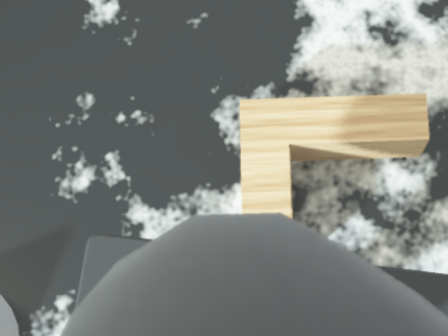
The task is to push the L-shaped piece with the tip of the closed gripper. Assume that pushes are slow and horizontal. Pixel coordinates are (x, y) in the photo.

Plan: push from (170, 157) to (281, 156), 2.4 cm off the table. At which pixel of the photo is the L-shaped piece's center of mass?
(308, 159)

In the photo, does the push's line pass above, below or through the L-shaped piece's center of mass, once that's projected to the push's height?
Through it

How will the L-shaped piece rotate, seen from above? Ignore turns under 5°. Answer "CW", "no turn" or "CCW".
no turn
